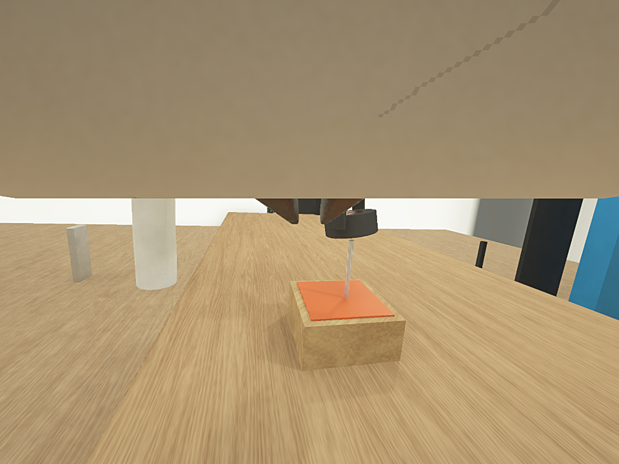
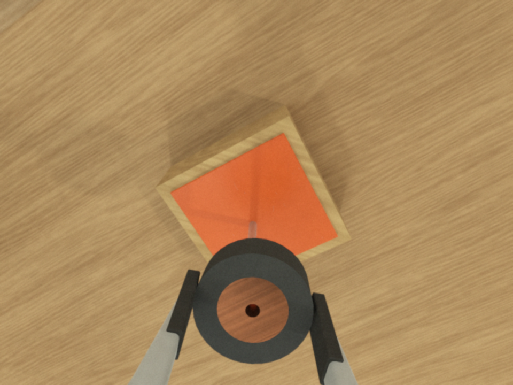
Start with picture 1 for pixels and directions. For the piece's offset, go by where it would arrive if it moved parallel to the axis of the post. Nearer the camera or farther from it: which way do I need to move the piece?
Nearer the camera.
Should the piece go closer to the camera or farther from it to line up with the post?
Closer
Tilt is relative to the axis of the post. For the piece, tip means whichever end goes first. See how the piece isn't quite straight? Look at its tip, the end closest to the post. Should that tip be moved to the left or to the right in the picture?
Left
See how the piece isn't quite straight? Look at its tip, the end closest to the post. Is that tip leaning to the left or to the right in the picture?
Right
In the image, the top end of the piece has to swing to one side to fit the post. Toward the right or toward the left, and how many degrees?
Toward the right, 11°
